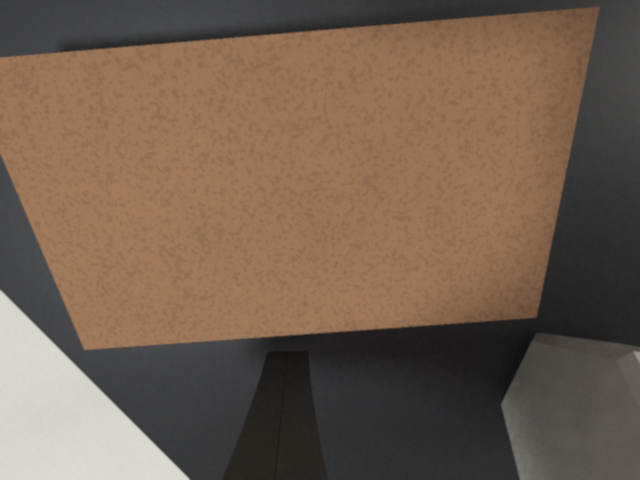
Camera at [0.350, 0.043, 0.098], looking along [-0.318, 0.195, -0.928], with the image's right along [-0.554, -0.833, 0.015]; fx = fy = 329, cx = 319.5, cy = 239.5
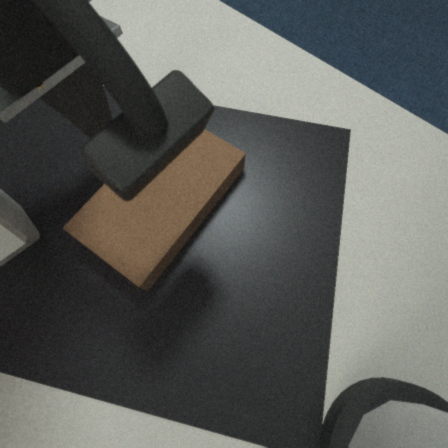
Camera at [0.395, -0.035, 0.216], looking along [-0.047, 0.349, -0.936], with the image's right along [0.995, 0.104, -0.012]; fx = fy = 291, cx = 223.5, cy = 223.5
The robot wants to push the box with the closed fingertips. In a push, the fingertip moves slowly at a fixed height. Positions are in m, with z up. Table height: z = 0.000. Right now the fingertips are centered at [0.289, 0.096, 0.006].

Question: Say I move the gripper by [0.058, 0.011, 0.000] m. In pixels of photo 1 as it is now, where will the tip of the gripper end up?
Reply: [146, 244]

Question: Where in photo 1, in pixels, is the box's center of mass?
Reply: [297, 198]

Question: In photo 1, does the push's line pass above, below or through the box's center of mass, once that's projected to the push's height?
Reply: Below it

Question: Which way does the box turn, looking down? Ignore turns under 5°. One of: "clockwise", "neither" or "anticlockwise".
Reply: clockwise

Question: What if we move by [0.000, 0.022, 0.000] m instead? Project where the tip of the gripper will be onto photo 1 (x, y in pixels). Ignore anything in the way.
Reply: [239, 382]
